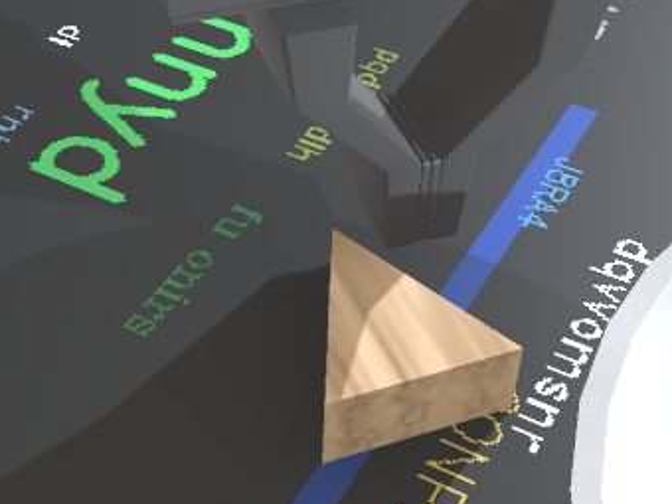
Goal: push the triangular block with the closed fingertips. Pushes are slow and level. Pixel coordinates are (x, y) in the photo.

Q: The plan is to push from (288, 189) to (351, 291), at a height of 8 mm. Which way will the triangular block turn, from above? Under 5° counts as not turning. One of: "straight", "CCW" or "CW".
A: straight
